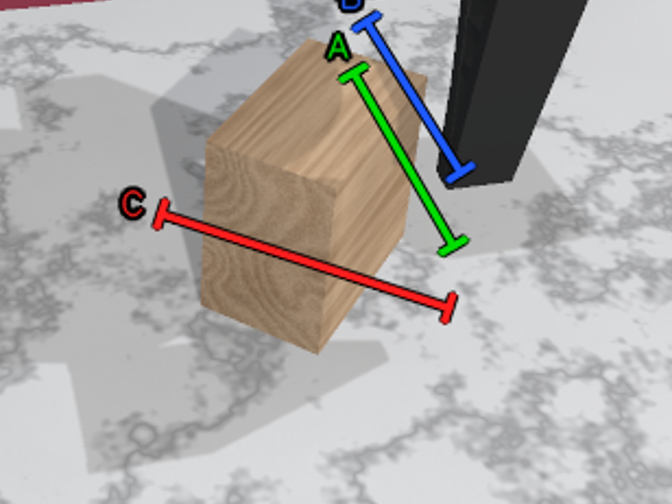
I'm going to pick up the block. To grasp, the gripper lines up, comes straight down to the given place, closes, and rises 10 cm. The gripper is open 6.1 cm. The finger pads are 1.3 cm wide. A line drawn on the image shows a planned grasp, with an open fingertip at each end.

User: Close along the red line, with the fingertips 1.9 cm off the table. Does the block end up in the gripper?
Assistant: Yes.
